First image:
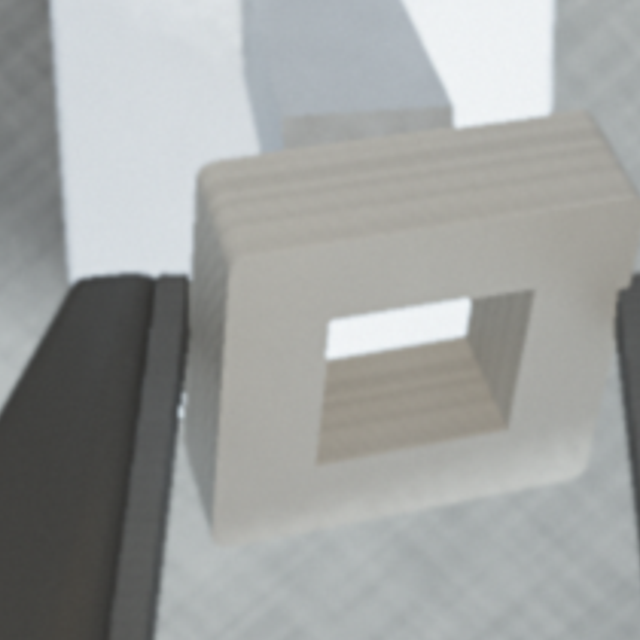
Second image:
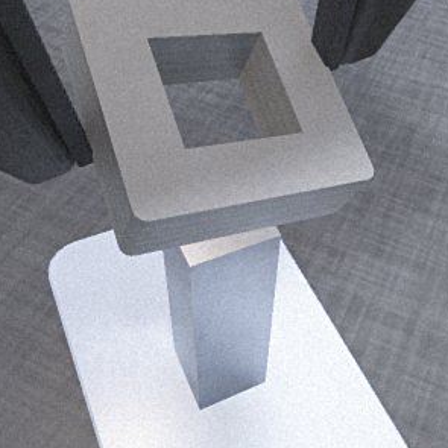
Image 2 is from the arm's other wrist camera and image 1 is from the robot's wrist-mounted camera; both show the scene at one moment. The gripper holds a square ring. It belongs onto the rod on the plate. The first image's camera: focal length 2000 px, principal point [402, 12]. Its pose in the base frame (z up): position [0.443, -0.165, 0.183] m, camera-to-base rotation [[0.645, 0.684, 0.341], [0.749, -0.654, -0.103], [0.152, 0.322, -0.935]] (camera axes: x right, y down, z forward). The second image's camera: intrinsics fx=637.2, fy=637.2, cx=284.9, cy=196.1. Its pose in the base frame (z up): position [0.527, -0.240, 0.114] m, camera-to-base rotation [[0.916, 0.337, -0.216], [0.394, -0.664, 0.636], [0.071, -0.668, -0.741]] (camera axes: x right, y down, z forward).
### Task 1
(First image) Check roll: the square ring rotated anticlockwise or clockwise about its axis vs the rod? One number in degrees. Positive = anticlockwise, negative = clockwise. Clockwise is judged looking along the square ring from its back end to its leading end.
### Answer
-2
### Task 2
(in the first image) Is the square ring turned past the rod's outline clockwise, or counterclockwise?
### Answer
clockwise
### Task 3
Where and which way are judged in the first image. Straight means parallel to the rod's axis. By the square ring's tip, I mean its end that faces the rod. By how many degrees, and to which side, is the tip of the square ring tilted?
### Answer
4° to the left
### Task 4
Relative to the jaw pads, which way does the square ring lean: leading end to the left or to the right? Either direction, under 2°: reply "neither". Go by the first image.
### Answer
left
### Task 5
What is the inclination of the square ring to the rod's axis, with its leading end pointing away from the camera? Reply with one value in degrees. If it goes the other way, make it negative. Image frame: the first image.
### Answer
-21
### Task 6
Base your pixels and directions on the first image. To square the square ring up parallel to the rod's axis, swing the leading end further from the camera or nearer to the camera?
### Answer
further
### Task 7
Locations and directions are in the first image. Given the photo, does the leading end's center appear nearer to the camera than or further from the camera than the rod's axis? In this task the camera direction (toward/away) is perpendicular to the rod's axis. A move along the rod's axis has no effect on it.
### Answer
nearer
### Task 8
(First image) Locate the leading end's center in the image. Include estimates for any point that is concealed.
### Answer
[381, 281]
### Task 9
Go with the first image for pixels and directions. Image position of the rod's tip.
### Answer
[370, 190]
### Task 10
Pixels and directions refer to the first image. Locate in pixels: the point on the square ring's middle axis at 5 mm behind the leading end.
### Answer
[405, 335]
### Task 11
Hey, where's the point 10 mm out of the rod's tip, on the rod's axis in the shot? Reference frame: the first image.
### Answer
[389, 249]
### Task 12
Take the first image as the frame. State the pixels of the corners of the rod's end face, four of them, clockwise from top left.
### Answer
[282, 116], [455, 105], [454, 262], [286, 275]
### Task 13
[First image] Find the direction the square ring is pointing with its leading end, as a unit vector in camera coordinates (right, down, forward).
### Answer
[-0.31, -0.60, 0.74]
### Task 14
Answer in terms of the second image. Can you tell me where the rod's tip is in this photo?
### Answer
[217, 215]
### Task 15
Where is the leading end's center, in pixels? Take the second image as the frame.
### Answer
[204, 130]
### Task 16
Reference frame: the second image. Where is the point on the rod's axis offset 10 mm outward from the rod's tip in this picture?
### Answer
[216, 162]
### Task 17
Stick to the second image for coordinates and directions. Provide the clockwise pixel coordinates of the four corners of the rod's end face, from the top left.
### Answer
[156, 196], [242, 170], [281, 235], [189, 266]
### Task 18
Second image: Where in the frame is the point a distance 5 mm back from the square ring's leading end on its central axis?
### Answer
[216, 106]
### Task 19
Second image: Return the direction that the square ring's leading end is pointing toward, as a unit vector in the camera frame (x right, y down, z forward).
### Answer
[-0.36, 0.44, 0.82]
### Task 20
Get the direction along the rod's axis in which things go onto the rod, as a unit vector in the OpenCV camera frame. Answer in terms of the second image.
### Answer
[-0.07, 0.67, 0.74]
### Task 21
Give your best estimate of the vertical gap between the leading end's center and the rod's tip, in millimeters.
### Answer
15.4
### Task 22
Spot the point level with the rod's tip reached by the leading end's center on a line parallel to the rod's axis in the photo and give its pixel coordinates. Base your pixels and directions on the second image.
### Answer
[207, 216]
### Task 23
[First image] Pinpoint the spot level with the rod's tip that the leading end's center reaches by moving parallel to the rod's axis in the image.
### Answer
[352, 187]
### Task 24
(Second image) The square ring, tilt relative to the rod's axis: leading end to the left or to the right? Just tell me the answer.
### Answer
left
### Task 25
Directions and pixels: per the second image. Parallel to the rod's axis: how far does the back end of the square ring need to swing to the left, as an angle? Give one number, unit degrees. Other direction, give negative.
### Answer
16
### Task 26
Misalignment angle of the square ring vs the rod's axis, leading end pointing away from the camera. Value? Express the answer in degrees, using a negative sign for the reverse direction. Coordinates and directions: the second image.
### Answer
15
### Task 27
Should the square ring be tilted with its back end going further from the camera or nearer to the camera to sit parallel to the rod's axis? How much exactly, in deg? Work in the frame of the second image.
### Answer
15° further
